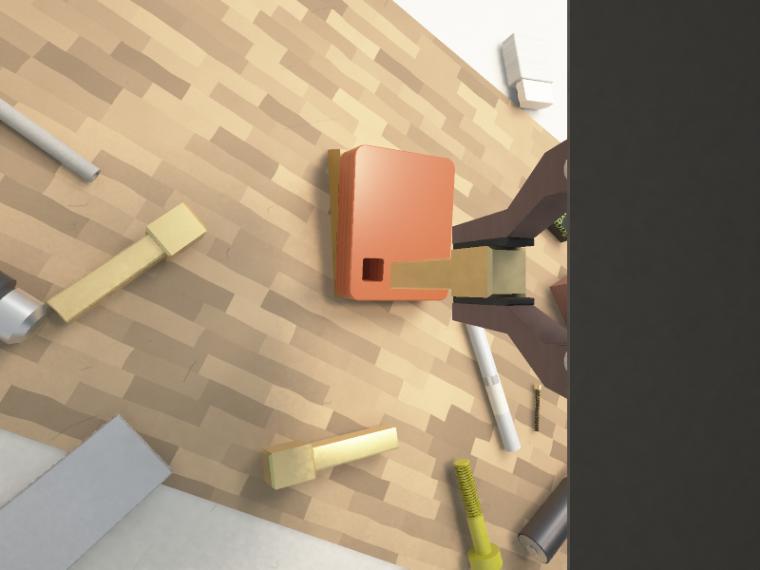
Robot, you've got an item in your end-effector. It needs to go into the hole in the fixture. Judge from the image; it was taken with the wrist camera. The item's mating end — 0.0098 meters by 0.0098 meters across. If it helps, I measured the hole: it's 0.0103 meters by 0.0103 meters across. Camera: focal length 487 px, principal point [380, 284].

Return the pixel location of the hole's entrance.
[373, 270]
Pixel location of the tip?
[401, 275]
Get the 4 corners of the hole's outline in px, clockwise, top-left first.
[363, 257], [383, 258], [382, 281], [362, 281]
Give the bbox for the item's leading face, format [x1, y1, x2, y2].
[390, 263, 411, 287]
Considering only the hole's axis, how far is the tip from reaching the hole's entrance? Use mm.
34.2 mm
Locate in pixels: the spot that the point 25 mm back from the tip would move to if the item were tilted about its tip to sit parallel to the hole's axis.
[438, 279]
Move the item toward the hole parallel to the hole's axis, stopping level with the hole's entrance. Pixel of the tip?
[362, 271]
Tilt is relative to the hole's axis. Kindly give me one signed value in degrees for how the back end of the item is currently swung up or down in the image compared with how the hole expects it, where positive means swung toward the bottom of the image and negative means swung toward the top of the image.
-4°
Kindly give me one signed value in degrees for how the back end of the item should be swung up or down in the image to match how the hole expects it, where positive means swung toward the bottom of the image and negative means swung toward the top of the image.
+4°
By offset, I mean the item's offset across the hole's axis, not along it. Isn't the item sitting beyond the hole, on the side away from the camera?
No
